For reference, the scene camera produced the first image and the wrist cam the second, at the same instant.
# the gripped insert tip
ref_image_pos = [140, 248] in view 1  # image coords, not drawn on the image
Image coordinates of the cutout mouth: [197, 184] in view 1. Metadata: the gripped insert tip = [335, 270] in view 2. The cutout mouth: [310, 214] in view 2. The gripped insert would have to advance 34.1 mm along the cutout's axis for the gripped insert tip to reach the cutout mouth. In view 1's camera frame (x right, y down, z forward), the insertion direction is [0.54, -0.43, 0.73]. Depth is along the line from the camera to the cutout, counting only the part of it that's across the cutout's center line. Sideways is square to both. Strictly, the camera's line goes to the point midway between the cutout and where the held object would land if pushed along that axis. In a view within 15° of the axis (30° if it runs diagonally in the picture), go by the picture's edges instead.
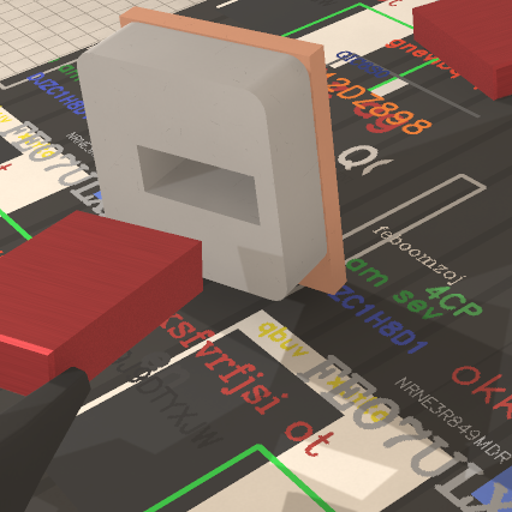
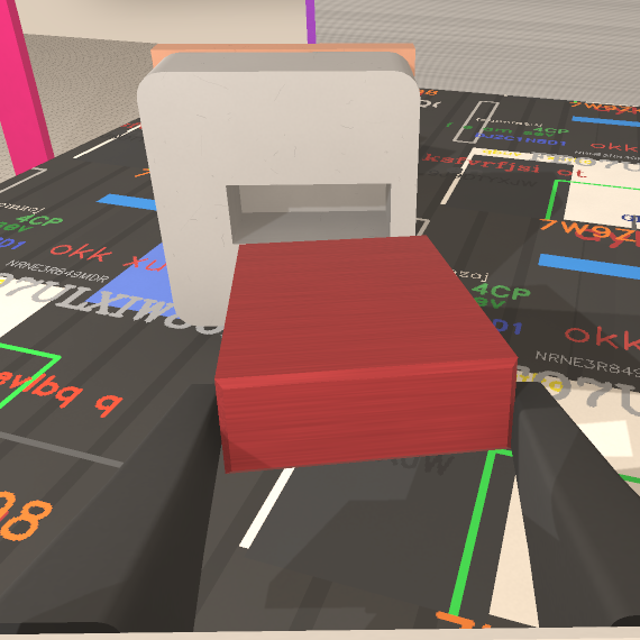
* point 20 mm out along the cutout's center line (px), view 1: [154, 220]
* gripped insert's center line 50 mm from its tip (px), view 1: [20, 332]
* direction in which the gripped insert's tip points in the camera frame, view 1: [0.47, -0.28, 0.83]
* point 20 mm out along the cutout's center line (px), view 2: [307, 248]
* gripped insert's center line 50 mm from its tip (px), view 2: [360, 373]
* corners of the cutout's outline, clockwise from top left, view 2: [225, 185], [391, 183], [390, 241], [232, 244]
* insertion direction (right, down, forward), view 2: [-0.05, -0.53, 0.85]
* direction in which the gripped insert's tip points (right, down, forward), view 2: [-0.14, -0.37, 0.92]
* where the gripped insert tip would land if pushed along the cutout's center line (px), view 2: [335, 207]
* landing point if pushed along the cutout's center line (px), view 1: [215, 184]
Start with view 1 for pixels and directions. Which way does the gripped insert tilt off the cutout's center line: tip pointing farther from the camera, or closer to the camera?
farther
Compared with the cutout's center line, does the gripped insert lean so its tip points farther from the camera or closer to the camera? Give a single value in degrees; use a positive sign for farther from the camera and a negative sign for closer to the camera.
+11
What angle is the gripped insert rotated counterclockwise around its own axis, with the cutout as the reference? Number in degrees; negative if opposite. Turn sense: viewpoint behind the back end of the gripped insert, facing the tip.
0
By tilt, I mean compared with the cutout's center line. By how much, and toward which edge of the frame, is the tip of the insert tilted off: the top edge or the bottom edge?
4° toward the bottom edge
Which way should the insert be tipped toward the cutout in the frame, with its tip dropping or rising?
rising
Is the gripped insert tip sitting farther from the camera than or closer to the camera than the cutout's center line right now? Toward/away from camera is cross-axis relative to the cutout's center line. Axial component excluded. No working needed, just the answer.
closer
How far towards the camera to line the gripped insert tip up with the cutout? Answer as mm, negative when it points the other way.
-6
